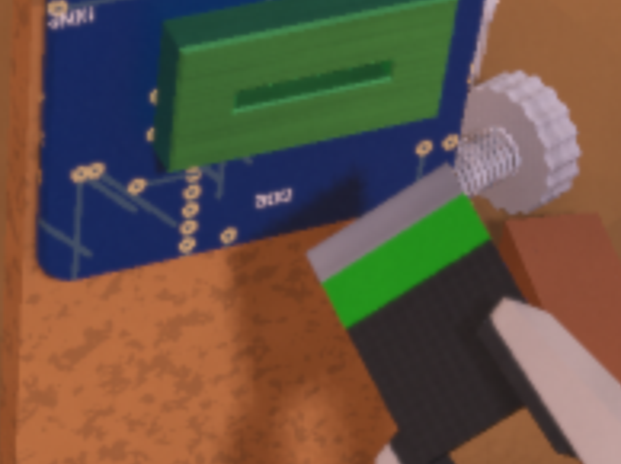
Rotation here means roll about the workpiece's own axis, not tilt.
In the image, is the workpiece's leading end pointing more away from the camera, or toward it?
Away
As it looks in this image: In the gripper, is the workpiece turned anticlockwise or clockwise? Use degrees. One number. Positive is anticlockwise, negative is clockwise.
-25
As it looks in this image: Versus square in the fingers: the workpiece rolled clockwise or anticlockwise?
Clockwise
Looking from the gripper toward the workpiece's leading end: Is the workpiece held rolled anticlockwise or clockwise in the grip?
Clockwise
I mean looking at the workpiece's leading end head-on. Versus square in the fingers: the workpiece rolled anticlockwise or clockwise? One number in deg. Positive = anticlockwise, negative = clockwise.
25
